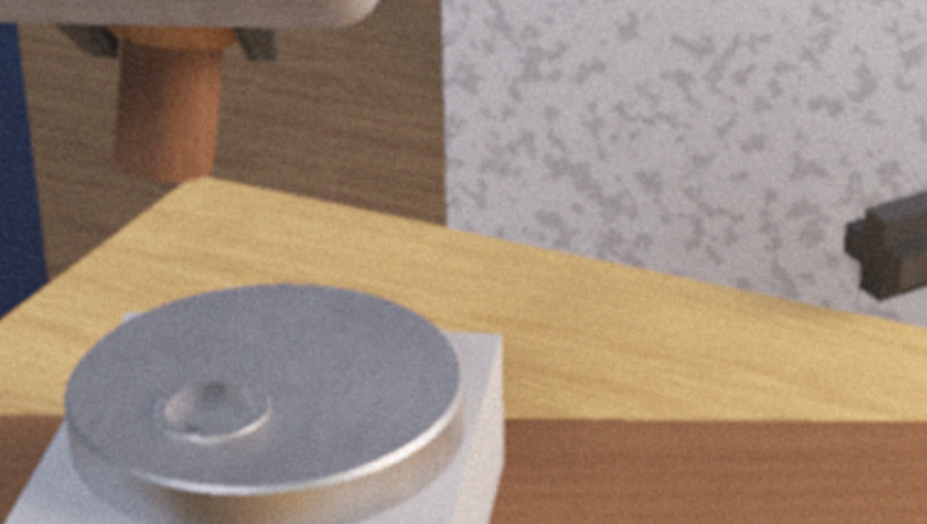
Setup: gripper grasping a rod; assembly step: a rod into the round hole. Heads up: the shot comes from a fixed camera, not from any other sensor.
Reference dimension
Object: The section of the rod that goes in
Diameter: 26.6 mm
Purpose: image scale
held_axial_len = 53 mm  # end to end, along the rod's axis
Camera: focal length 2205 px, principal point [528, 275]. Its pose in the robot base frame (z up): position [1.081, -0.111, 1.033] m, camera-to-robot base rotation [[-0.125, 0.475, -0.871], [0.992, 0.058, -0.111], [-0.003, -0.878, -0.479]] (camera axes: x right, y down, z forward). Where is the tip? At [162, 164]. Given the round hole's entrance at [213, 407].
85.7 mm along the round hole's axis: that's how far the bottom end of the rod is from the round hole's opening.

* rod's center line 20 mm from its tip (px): [168, 94]
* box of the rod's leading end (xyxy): [113, 147, 212, 182]
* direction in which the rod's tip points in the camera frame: [-0.14, 0.92, 0.37]
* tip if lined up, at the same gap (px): [190, 141]
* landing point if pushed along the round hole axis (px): [187, 433]
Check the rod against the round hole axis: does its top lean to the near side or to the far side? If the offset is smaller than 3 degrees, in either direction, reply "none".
far side
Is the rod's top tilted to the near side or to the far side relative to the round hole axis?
far side
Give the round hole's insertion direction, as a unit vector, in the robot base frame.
[0.00, 0.00, -1.00]
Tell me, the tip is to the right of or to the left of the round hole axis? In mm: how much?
left, 8.0 mm
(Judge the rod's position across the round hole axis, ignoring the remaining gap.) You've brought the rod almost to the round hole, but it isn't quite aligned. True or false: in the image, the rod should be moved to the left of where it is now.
False
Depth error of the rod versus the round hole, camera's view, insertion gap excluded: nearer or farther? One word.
nearer
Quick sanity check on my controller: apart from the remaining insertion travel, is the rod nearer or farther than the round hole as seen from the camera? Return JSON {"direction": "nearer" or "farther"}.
{"direction": "nearer"}
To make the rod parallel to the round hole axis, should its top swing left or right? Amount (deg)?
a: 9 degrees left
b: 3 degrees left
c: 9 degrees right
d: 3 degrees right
a
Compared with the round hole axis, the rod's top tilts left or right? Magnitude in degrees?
right, 9 degrees
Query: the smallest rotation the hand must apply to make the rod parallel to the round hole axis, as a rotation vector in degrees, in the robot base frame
[7, 7, 0]
